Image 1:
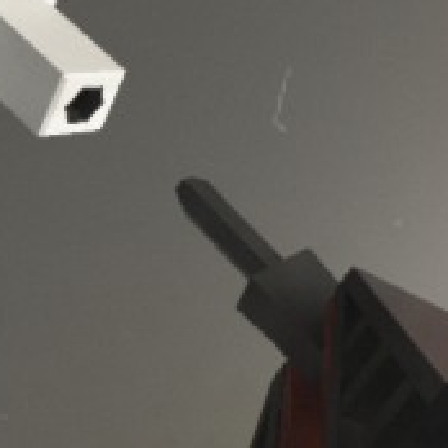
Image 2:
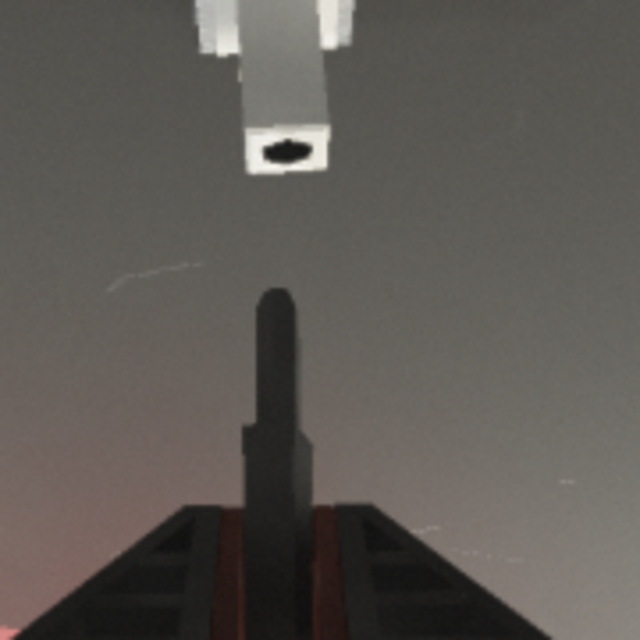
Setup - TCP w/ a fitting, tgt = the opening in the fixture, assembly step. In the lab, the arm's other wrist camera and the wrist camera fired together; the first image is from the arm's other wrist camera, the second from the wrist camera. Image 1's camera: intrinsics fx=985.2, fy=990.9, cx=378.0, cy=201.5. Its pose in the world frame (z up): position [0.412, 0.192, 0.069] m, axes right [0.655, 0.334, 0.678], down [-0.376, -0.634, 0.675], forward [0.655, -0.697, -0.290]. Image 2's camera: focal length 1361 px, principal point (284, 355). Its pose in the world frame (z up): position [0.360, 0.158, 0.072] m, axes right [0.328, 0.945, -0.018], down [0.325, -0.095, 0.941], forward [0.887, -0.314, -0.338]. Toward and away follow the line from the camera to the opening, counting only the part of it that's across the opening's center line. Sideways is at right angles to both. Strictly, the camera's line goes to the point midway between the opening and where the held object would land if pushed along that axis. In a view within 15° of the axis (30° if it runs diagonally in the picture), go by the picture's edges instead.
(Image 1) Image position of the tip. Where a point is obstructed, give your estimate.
(184, 185)
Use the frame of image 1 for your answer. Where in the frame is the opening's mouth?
(84, 105)
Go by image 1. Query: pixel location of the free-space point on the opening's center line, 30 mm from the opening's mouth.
(302, 308)
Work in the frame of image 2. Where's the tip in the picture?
(277, 292)
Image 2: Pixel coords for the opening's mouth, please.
(287, 152)
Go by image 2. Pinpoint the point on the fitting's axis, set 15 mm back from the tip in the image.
(278, 460)
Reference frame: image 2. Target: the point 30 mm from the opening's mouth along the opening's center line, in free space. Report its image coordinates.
(313, 488)
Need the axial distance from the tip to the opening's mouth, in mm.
11
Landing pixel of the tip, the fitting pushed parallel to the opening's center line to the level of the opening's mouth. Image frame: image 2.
(268, 175)
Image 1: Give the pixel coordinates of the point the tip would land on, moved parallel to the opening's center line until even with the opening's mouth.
(109, 116)
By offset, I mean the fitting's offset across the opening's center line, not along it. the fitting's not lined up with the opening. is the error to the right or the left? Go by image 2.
to the left
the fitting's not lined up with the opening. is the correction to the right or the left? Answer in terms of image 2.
to the right
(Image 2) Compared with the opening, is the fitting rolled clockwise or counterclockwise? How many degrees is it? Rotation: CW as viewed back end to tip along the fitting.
13° counterclockwise
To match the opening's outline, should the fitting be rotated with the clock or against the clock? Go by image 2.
with
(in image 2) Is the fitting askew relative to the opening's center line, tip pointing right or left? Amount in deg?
4° right
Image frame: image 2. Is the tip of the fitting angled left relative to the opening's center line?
no
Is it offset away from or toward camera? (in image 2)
Away
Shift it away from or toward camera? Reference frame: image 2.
Toward
